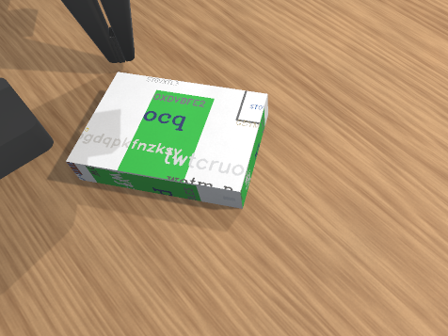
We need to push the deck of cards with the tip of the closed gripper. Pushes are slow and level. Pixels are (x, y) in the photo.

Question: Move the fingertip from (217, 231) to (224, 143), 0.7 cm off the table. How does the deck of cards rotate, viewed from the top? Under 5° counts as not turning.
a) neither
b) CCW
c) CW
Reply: b
